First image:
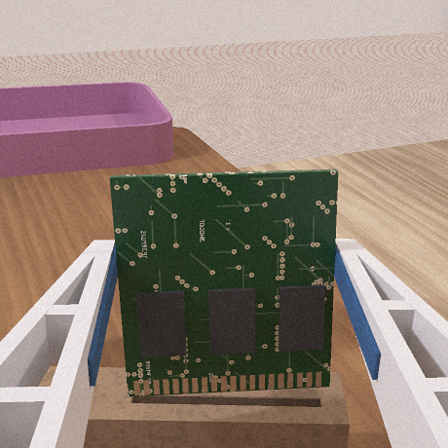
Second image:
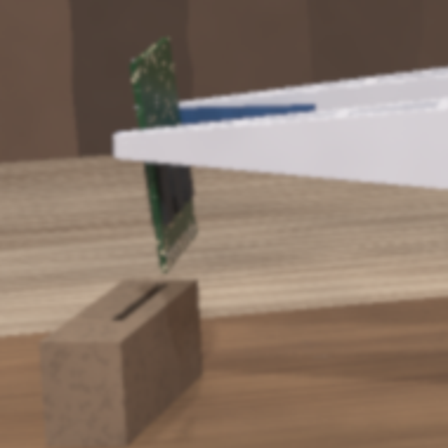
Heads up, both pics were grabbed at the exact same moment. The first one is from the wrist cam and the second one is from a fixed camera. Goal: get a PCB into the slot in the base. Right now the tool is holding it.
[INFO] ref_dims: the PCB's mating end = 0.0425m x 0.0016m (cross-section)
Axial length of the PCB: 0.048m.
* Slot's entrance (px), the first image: (226, 400)
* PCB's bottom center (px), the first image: (229, 390)
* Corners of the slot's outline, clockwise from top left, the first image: (133, 394), (320, 398), (321, 406), (131, 402)
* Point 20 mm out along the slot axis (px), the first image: (228, 328)
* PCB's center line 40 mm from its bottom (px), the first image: (225, 212)
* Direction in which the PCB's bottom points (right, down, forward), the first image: [0.01, 0.94, 0.35]
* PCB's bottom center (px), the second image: (180, 253)
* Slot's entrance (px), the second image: (141, 301)
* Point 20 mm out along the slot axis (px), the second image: (136, 216)
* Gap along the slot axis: 11.0 mm
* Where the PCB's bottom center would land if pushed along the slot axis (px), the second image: (182, 300)
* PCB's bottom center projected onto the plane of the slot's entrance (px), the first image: (228, 430)
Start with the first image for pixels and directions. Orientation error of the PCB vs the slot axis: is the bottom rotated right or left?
Right
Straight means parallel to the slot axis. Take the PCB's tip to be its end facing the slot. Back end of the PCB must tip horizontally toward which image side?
Right
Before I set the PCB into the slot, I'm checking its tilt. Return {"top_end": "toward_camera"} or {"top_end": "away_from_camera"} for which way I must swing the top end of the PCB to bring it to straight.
{"top_end": "toward_camera"}
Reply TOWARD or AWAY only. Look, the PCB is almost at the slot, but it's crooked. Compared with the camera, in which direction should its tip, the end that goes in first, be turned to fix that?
AWAY
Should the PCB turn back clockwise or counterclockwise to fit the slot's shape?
clockwise
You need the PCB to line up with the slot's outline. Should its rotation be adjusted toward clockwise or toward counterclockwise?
It should be adjusted toward clockwise.
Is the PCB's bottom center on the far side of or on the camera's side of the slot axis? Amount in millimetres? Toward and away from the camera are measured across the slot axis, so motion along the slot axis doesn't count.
Camera's side, 9.8 mm
